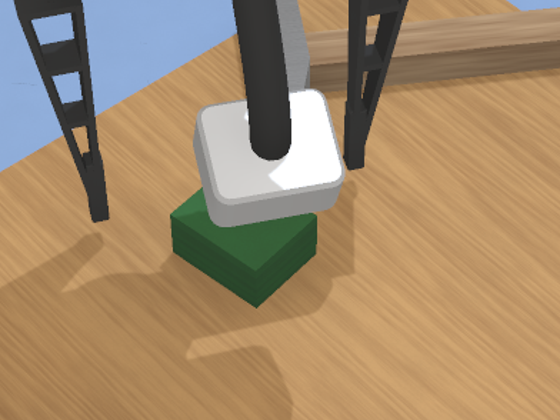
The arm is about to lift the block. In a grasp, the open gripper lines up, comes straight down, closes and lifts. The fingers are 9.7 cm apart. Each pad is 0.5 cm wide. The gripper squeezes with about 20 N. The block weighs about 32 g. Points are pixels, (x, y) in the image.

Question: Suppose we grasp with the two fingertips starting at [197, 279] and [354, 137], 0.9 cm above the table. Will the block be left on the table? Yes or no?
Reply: No
